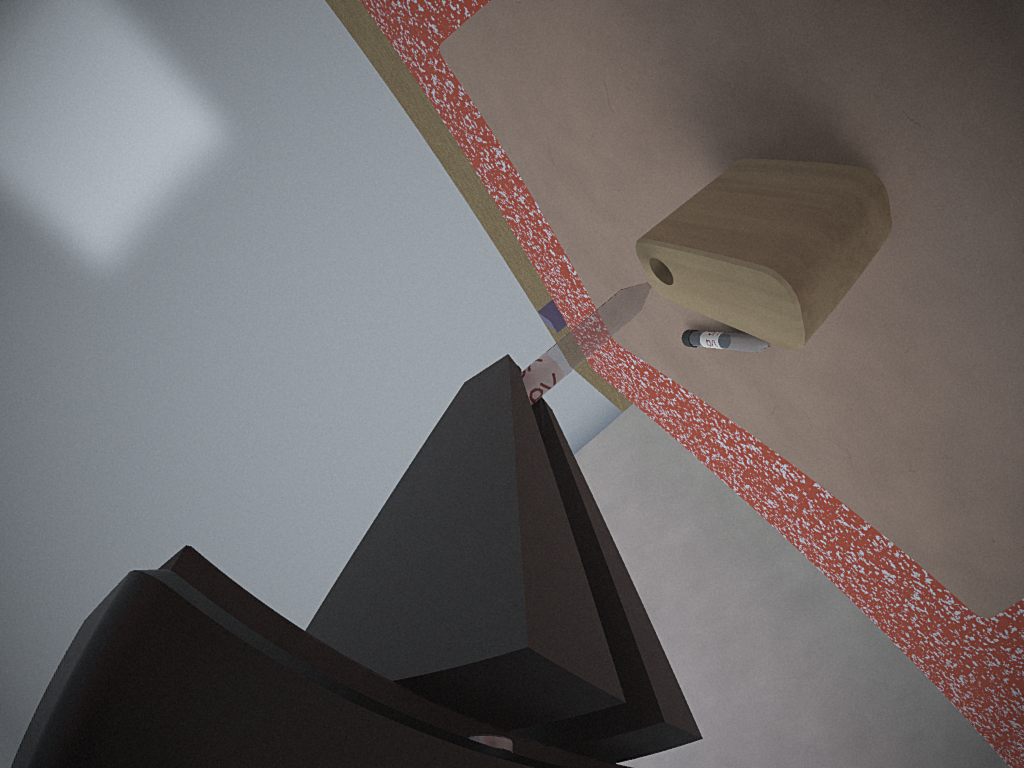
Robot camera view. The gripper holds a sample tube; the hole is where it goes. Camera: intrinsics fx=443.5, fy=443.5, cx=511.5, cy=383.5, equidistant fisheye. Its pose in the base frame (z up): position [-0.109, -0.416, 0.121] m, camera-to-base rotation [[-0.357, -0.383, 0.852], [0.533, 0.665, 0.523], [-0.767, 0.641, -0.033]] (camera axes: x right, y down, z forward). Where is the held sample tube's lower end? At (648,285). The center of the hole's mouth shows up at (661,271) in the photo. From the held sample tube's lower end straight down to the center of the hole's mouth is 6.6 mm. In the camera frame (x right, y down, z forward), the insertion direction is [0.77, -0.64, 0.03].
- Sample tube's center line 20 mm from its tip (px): (602,324)
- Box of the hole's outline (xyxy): [649, 257, 673, 285]
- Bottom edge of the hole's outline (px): (672,284)
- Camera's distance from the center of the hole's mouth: 14.5 cm
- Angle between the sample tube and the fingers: 70 degrees
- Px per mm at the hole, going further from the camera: 1.3
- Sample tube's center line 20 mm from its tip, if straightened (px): (602,324)
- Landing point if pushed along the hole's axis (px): (662,273)
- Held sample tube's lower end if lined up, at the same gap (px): (647,283)

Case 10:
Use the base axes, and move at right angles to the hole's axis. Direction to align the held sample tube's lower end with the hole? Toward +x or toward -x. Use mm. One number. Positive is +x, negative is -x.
0

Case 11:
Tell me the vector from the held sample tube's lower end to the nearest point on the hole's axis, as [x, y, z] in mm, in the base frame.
[0.4, -0.6, 0.0]

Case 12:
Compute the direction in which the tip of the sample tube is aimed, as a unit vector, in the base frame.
[0.00, 0.00, -1.00]

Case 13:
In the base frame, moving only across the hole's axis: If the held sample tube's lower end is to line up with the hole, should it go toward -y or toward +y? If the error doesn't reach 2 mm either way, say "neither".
neither

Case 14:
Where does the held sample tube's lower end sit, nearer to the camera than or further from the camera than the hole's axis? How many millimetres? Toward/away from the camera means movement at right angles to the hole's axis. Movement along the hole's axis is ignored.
0 mm
